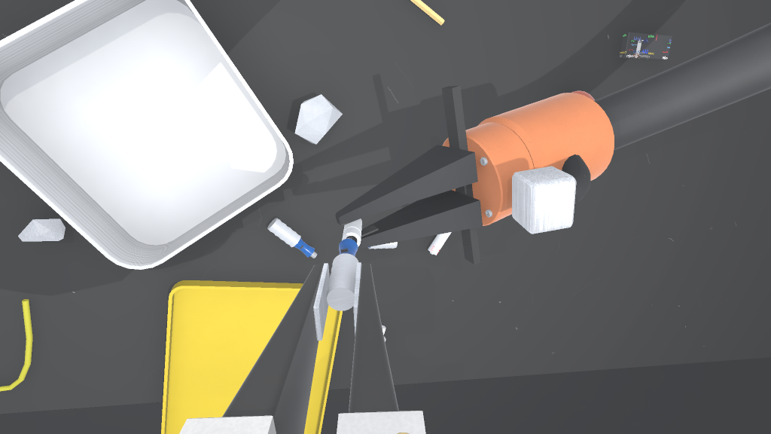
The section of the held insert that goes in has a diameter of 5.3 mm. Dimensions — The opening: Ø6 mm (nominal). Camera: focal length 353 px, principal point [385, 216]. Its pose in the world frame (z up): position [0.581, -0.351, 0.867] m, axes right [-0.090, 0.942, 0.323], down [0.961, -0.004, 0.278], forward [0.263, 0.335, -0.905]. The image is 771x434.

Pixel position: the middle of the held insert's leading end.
[348, 242]
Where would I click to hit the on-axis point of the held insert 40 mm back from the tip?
[342, 287]
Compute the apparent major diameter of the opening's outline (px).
11 px
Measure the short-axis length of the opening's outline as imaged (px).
10 px
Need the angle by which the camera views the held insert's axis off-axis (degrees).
29°
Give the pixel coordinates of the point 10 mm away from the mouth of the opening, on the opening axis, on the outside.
[350, 250]
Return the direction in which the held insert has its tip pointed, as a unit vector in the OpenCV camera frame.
[-0.03, -0.41, 0.91]
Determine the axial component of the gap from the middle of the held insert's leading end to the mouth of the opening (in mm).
1 mm
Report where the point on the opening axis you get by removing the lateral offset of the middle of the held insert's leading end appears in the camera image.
[351, 242]
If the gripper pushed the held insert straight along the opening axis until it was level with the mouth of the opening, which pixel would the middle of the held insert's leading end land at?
[349, 241]
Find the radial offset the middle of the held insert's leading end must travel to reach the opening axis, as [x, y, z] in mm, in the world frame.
[-0.2, 1.1, 0.4]
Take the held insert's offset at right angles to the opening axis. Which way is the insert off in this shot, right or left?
It's off to the left.
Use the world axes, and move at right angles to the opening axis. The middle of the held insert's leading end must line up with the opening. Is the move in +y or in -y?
+y
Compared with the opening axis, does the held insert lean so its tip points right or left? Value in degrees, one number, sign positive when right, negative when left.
0
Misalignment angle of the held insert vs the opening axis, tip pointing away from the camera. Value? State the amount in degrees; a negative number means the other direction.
0
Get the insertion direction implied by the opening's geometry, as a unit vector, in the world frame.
[-0.15, 0.28, -0.95]
